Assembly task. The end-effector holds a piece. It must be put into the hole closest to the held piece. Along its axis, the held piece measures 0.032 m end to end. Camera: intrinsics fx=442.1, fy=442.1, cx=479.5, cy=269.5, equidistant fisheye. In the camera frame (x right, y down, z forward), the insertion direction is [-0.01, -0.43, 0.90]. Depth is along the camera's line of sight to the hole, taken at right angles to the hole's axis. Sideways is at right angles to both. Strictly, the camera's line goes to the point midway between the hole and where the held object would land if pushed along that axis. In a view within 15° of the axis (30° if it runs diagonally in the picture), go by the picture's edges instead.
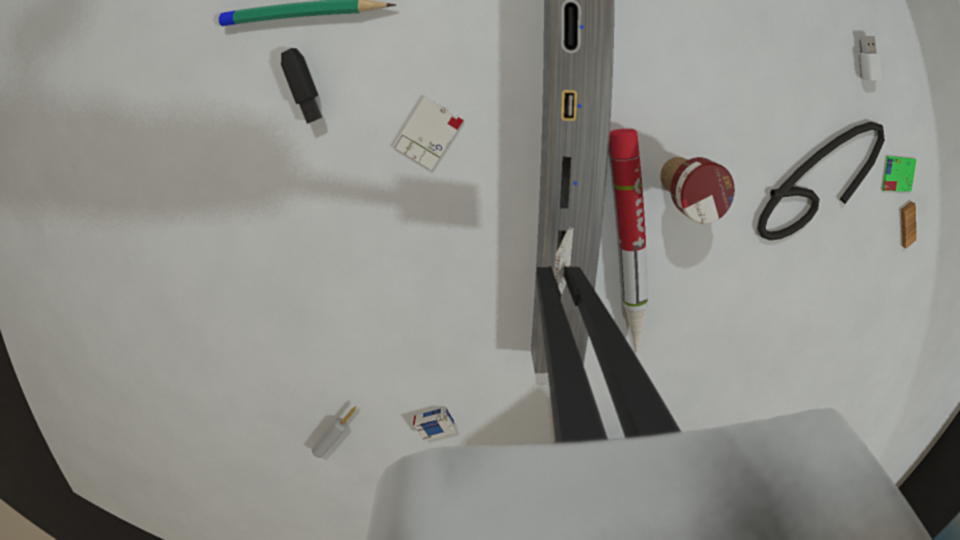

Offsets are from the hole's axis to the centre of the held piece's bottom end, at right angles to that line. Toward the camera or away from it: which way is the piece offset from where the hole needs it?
Toward

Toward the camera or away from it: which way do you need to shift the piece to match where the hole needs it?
Away

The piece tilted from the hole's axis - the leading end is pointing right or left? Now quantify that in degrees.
right, 19°

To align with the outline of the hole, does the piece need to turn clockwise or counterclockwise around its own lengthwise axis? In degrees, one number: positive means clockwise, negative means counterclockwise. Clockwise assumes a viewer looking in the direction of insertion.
0
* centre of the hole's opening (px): (560, 254)
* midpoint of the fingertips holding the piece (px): (557, 271)
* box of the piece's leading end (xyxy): [565, 227, 573, 274]
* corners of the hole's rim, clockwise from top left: (558, 230), (566, 230), (562, 277), (554, 277)
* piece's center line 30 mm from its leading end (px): (557, 279)
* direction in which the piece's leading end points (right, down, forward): [0.34, -0.42, 0.84]
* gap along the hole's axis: 18.9 mm
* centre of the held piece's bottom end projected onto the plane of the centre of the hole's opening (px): (562, 236)
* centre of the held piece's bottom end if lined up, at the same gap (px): (567, 270)
